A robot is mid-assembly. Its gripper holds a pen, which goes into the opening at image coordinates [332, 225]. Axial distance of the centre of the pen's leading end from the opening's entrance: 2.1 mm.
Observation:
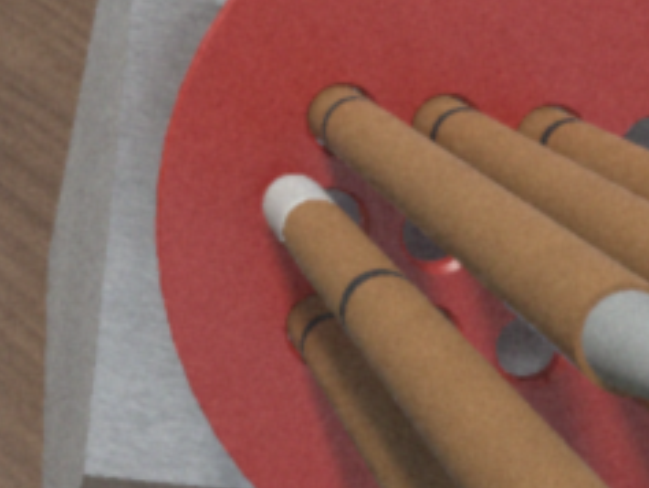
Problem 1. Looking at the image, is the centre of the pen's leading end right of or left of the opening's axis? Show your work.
Leading end at (292, 203), opening at (332, 225)
Gap along the axis ≈ 2.1 mm
Pushed straight in, it lands at (288, 199)
Its miss has a component of 44.3 px left
Scale that way ≈ 6.13 px/mm
Offset = 44.3 / 6.13 = 7.2 mm
Final answer: Left
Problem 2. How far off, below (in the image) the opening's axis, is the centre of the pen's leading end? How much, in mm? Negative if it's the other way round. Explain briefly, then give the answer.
Leading end at (292, 203), opening at (332, 225)
Gap along the axis ≈ 2.1 mm
Pushed straight in, it lands at (288, 199)
Its miss has a component of 26.2 px up in the image
Scale that way ≈ 6.14 px/mm
Offset = 26.2 / 6.14 = 4.3 mm
Final answer: -4.3
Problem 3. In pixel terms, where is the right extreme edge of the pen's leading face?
(317, 203)
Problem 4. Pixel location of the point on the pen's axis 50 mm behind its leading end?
(446, 388)
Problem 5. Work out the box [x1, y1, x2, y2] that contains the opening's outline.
[299, 191, 366, 258]
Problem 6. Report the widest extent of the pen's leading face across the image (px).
50 px
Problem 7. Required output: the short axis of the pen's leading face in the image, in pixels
49 px
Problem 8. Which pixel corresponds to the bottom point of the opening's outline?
(332, 258)
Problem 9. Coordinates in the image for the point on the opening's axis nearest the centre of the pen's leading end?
(337, 230)
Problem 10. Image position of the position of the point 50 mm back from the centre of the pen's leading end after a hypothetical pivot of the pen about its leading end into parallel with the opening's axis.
(446, 387)
